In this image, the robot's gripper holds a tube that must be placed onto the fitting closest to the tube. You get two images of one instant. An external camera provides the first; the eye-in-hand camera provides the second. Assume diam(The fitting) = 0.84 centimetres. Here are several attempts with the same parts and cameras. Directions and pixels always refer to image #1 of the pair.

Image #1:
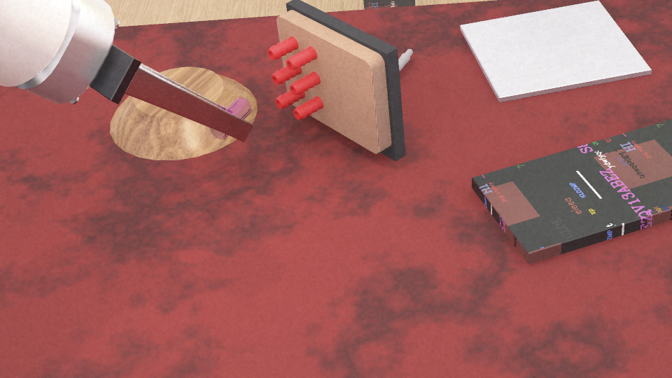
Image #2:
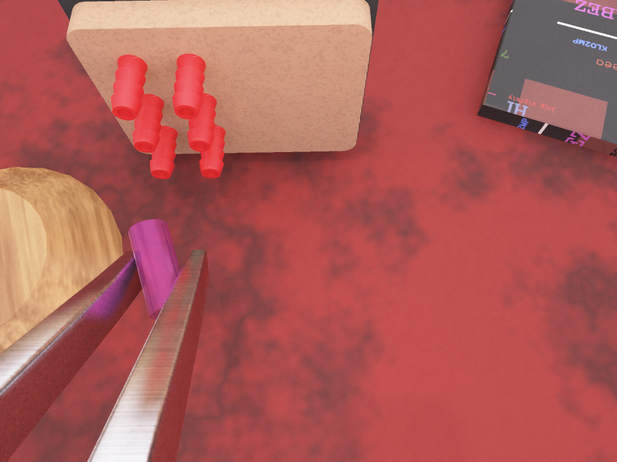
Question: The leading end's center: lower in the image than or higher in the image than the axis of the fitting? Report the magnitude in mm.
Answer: 4.5 mm lower
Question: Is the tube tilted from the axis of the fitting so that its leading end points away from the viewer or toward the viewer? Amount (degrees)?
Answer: 15 degrees away

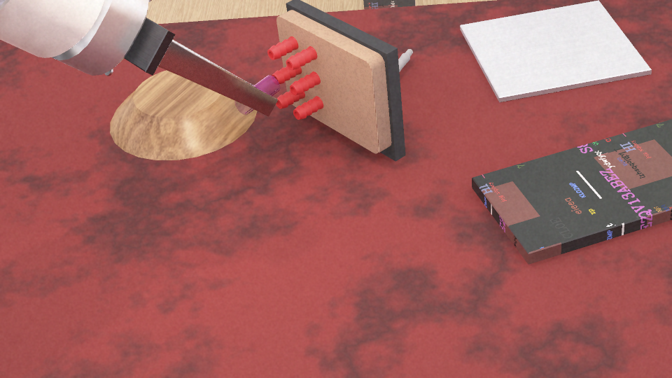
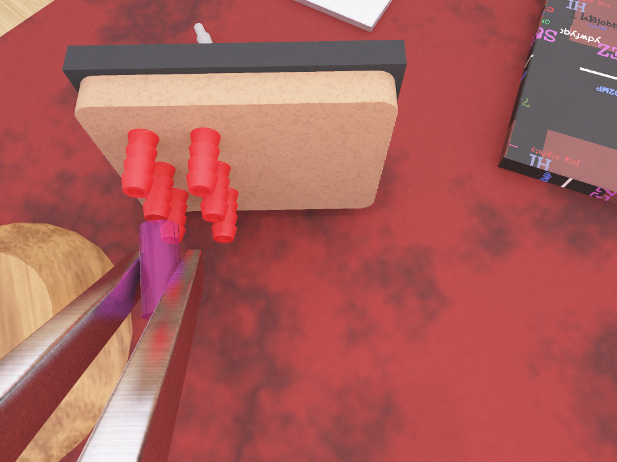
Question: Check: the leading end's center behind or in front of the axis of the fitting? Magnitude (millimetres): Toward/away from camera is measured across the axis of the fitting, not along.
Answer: 0.0 mm
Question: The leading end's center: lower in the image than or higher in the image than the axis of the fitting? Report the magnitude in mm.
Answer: 1.4 mm lower
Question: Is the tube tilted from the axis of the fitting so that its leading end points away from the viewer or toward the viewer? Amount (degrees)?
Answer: 4 degrees away

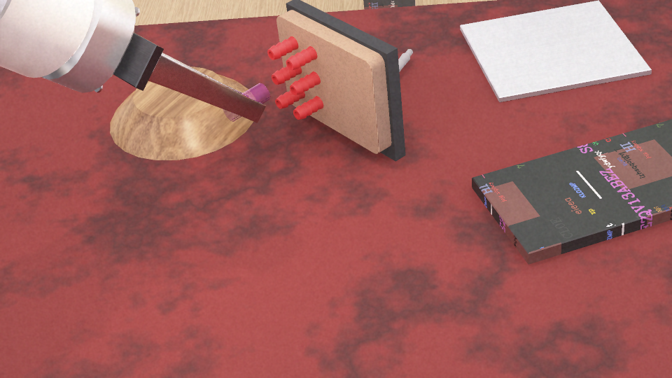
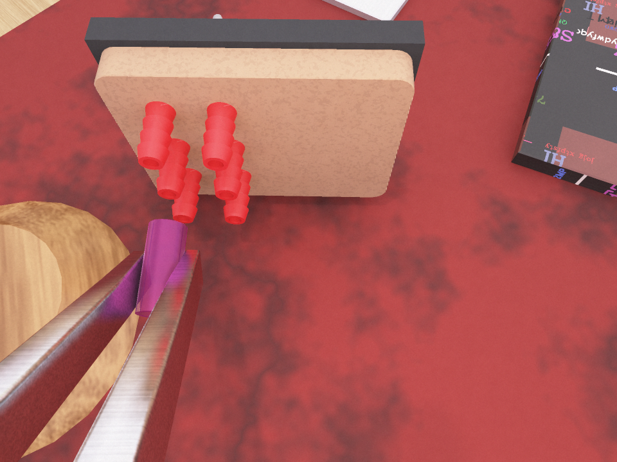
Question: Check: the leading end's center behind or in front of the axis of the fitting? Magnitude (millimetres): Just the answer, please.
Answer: 2.4 mm behind
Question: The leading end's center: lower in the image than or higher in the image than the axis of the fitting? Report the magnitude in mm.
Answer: 3.1 mm lower
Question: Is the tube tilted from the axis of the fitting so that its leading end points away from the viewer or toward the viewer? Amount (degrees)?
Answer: 2 degrees toward
